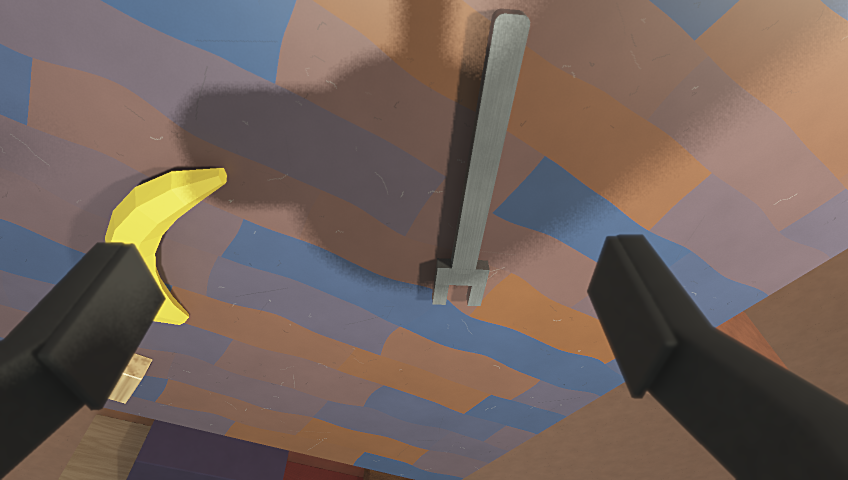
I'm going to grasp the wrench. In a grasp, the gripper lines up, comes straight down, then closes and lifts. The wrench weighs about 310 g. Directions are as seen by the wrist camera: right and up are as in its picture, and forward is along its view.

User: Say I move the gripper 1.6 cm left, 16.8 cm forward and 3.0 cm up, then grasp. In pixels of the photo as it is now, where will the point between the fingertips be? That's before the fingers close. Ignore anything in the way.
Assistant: [380, 203]

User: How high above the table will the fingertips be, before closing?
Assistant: 0.6 cm

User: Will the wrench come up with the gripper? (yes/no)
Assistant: no
